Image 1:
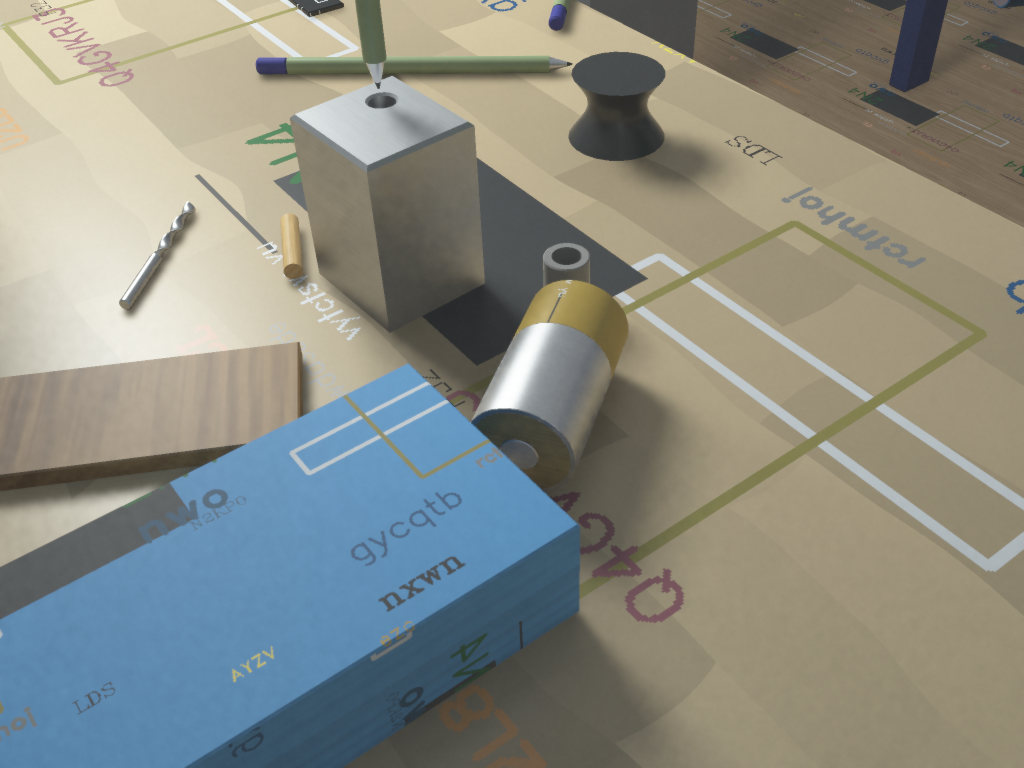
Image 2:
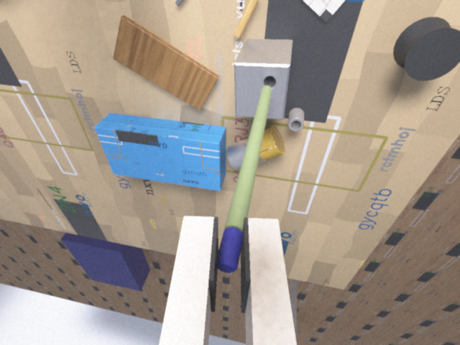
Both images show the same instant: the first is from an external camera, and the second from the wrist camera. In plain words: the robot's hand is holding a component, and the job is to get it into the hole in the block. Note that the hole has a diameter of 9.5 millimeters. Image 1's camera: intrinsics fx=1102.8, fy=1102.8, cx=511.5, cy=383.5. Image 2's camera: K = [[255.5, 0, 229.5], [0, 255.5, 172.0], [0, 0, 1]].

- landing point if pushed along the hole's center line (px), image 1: (380, 101)
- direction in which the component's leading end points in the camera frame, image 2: [0.20, -0.66, 0.72]
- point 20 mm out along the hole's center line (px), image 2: (267, 93)
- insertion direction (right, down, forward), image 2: [0.20, -0.66, 0.72]
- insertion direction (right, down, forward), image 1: [0.04, 0.74, 0.68]
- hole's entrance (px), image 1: (381, 100)
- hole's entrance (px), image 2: (269, 82)
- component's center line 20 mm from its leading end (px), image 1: (371, 30)
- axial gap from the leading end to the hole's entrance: 4.5 mm
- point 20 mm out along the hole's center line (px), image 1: (374, 43)
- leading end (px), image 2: (268, 84)
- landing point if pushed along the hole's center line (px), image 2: (268, 82)
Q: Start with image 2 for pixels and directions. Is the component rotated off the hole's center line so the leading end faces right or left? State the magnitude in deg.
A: 0 degrees
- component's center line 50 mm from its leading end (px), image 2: (260, 118)
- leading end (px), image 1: (378, 88)
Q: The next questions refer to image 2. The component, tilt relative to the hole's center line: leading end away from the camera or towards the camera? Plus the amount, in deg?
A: 0 degrees
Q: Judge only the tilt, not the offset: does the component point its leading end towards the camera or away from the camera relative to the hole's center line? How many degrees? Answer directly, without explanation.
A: 0 degrees
